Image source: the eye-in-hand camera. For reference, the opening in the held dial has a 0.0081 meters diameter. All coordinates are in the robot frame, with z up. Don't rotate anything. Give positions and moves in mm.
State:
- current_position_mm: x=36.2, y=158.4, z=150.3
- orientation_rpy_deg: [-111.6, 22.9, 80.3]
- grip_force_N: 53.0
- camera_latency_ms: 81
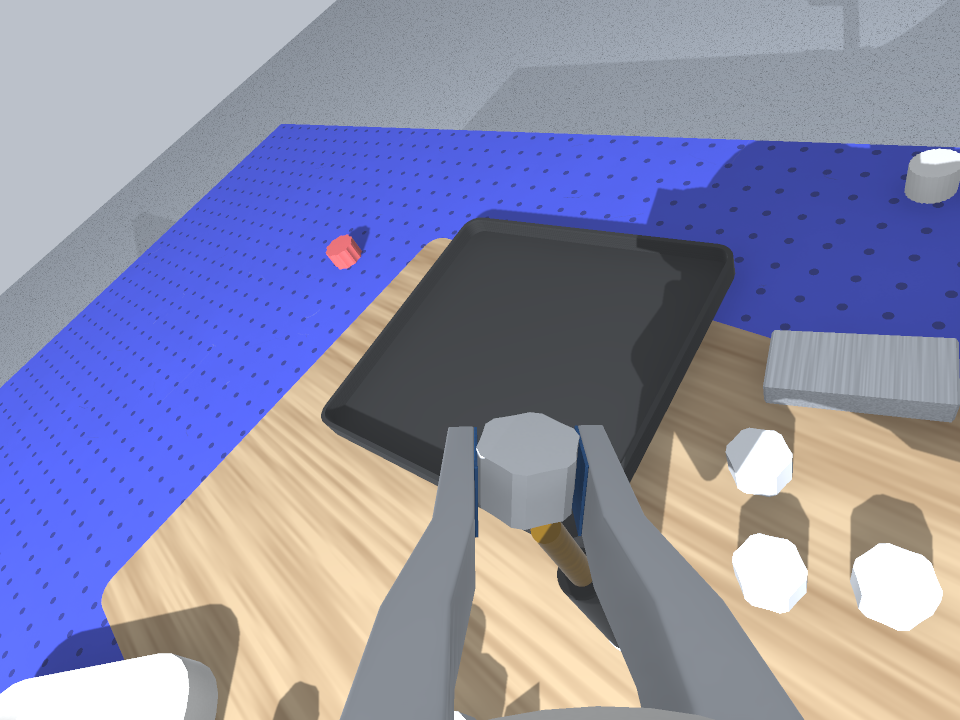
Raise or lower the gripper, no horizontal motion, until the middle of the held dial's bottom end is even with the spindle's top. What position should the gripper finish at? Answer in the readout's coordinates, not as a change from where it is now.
x=36.2, y=158.4, z=133.7
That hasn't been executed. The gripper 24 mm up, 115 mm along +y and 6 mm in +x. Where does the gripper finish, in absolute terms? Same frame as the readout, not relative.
x=42.2, y=273.4, z=174.3
